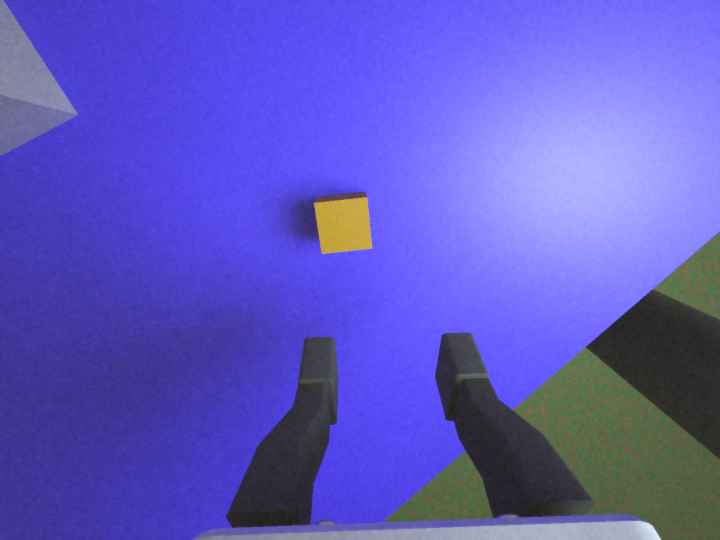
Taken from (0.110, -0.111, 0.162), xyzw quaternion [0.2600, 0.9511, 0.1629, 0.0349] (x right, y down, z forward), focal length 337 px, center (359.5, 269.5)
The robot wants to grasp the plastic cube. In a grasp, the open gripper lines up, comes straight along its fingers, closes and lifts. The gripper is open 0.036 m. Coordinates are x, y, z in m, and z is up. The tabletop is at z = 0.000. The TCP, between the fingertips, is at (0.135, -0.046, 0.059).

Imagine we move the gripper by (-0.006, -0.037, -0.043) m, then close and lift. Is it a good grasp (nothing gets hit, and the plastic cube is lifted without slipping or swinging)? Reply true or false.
true

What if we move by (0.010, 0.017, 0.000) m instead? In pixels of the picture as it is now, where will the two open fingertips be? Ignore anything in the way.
(338, 404) and (434, 401)

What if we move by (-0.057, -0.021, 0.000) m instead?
(457, 229) and (571, 226)

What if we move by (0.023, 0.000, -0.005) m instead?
(284, 380) and (379, 377)

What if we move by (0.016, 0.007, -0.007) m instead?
(312, 381) and (404, 378)
